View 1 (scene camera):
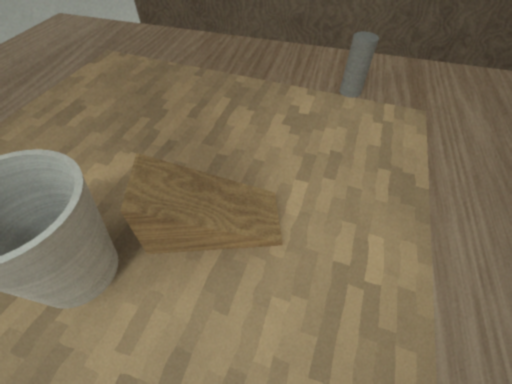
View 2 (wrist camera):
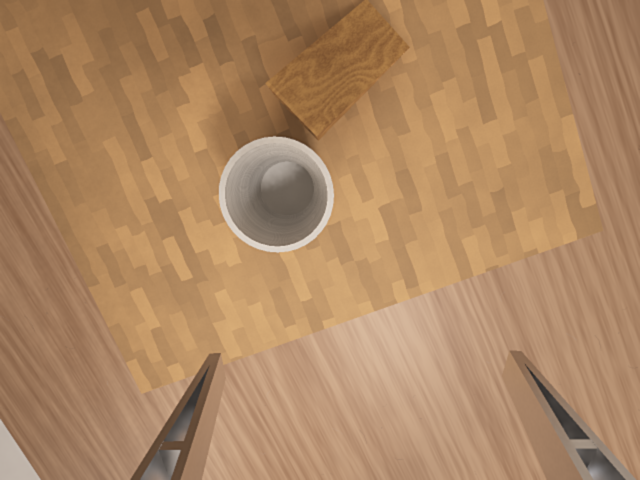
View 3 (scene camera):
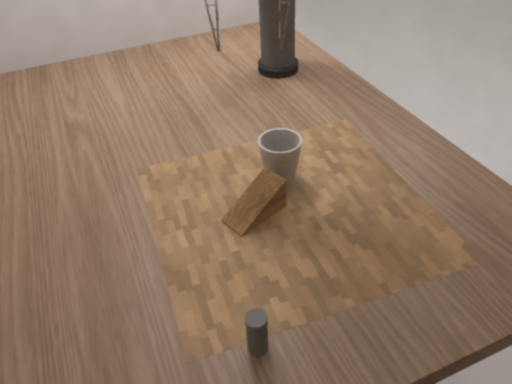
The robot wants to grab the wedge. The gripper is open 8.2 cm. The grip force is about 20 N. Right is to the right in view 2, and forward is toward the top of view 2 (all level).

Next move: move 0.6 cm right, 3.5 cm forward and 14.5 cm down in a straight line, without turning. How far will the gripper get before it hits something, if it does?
All the way
